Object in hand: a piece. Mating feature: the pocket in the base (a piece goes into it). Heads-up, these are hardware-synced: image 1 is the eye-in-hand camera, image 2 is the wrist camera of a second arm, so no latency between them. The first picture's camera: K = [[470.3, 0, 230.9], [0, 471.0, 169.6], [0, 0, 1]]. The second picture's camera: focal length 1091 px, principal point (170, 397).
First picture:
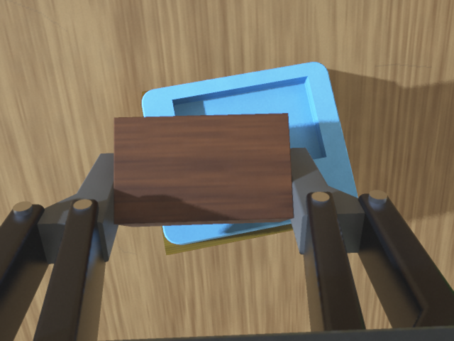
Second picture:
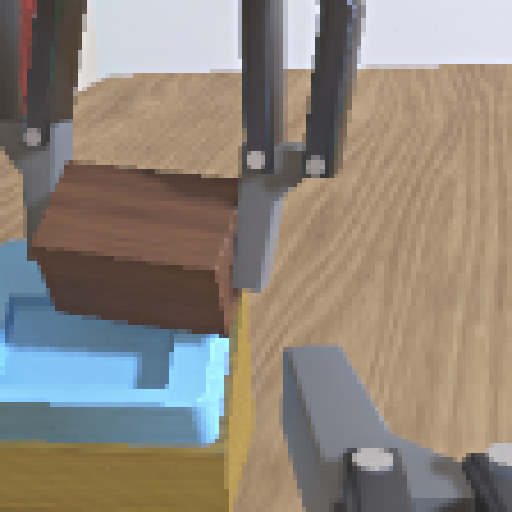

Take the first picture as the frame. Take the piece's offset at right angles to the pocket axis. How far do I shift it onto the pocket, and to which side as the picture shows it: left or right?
16 mm to the right
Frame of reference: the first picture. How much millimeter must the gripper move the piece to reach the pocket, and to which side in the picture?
16 mm to the right
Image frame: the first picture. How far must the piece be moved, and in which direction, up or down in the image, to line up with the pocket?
20 mm up
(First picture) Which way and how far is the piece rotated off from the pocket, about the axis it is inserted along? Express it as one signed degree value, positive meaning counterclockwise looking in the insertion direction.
-9°
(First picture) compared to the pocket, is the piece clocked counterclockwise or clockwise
clockwise
